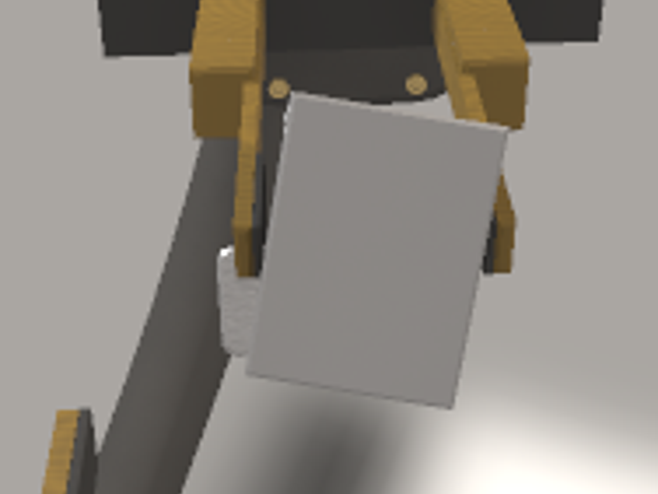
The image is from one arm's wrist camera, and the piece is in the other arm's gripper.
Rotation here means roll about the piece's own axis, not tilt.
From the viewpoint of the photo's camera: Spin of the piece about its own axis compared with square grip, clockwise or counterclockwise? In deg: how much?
clockwise, 11 deg
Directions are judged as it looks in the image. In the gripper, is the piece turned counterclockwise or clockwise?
clockwise
